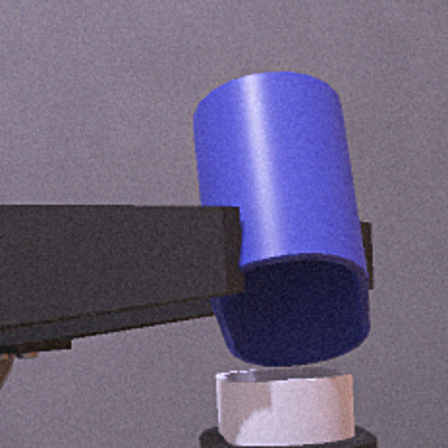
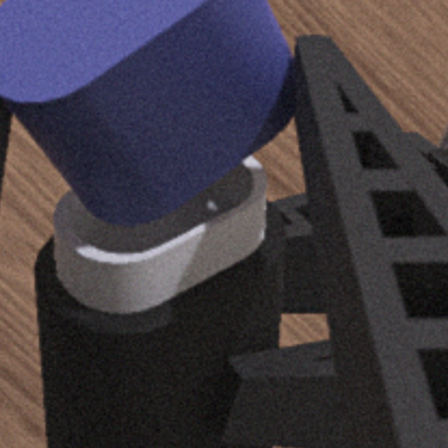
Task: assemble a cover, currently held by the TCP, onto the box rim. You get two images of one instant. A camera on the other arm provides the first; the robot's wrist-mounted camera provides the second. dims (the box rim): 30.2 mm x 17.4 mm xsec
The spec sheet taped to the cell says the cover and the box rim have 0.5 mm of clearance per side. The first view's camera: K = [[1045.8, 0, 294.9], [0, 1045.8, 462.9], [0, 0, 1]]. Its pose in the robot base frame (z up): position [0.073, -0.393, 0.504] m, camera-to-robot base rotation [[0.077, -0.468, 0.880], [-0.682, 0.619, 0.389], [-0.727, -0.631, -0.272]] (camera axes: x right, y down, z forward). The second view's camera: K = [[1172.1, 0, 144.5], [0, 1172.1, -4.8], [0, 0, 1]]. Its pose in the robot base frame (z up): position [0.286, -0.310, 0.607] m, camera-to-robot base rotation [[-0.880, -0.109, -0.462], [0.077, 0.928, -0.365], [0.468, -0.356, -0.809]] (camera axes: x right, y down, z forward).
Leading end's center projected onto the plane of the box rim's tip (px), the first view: (297, 375)
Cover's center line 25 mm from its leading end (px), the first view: (274, 161)
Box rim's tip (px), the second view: (162, 196)
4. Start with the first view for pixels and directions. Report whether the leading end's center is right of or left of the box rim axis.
Right
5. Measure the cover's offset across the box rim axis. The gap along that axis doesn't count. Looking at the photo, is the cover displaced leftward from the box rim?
No
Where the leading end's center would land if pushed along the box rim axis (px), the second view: (185, 175)
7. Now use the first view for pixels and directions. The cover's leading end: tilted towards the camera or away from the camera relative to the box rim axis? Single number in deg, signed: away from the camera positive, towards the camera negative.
-27
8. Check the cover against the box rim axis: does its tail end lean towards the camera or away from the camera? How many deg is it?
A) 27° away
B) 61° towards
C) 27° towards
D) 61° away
A
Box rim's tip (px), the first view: (280, 374)
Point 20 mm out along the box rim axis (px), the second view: (161, 68)
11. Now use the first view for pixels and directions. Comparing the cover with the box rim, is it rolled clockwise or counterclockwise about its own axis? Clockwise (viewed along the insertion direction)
Clockwise
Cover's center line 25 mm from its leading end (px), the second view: (111, 6)
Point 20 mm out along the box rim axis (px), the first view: (272, 230)
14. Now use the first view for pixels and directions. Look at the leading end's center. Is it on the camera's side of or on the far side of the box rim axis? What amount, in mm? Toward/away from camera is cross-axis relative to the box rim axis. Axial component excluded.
Camera's side, 5 mm
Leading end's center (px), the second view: (186, 127)
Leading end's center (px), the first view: (294, 317)
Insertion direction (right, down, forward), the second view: [0.01, 0.87, 0.49]
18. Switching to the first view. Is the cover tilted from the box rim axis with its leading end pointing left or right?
Right
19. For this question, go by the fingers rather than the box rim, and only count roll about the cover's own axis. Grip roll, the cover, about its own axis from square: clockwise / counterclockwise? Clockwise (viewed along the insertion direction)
Counterclockwise
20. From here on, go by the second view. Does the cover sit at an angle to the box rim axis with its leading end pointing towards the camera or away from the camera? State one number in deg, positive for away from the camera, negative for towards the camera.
17
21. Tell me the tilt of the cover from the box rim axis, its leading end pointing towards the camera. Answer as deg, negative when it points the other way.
-17
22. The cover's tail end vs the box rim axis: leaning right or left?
Left
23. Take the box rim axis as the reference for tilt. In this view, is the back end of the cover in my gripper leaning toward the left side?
Yes
